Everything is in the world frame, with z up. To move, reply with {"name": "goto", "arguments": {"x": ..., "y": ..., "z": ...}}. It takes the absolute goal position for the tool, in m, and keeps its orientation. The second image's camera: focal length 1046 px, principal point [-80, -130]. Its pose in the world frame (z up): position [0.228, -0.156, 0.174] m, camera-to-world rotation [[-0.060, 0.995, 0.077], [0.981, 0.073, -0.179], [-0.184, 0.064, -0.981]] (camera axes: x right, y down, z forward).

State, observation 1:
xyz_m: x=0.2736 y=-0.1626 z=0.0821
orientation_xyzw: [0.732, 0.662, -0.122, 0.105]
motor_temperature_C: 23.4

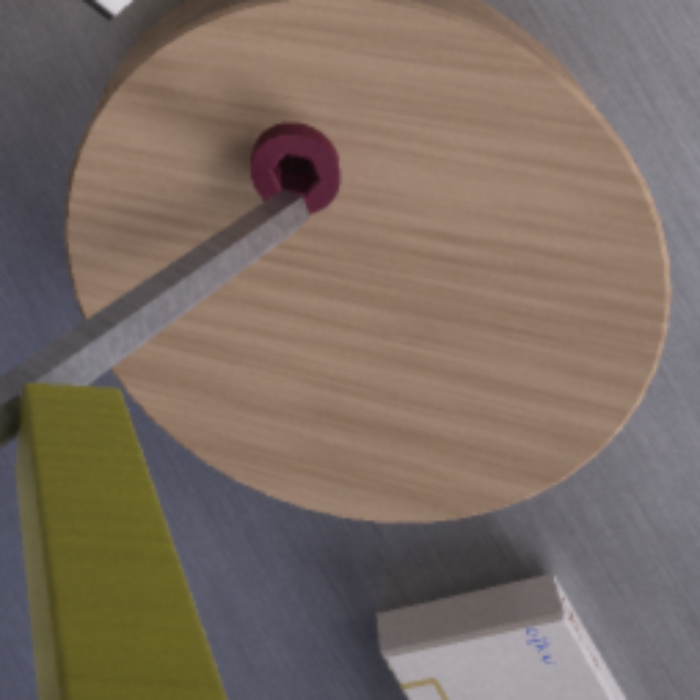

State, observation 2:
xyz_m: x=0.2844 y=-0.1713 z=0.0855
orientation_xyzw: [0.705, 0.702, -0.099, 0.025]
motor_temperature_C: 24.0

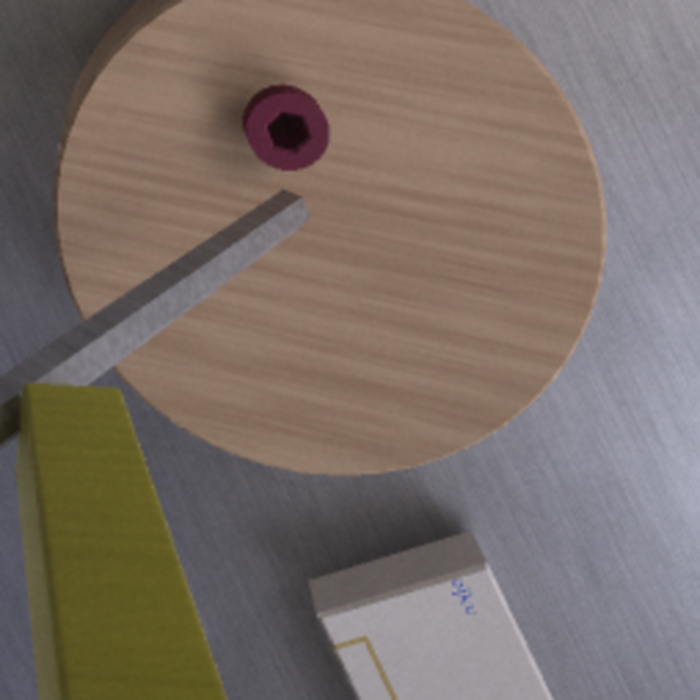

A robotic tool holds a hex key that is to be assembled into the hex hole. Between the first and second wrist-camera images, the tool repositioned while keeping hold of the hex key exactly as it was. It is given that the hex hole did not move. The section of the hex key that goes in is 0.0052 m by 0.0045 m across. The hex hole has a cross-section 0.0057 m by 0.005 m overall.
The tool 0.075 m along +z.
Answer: {"name": "goto", "arguments": {"x": 0.2844, "y": -0.1713, "z": 0.1605}}
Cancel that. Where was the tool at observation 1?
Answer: x=0.2736 y=-0.1626 z=0.0821
